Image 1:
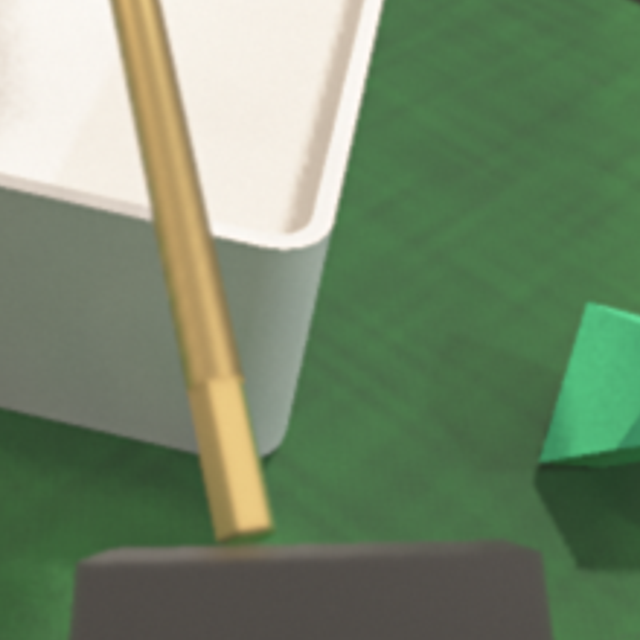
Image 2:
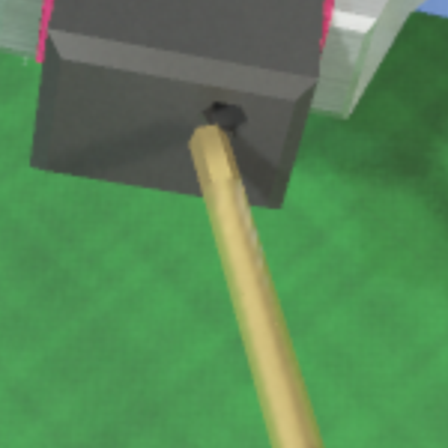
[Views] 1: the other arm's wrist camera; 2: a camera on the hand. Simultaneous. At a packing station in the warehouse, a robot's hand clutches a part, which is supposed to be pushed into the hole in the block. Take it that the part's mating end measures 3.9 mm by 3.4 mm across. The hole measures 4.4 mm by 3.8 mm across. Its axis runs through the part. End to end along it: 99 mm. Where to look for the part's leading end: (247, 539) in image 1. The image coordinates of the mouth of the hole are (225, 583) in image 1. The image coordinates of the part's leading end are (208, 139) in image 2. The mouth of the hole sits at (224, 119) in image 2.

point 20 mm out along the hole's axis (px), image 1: (230, 316)
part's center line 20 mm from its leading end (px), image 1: (186, 249)
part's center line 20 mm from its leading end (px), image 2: (242, 256)
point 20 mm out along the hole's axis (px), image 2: (203, 273)
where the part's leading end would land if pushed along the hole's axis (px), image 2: (211, 117)
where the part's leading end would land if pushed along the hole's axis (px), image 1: (247, 584)

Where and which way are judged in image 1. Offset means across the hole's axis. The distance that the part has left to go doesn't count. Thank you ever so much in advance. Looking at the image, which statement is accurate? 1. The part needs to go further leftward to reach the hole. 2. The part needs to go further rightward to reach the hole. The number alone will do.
1

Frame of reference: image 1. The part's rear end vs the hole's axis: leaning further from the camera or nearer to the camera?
nearer

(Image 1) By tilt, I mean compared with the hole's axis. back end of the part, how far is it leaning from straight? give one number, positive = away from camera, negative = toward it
-16°

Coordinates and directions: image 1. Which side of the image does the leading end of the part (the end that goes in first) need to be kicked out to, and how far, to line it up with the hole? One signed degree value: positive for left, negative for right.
13°

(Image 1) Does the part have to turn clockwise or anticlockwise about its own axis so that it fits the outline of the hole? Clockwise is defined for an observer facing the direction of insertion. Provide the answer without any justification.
clockwise

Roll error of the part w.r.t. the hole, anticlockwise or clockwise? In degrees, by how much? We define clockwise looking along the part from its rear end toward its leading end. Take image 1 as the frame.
anticlockwise, 15°
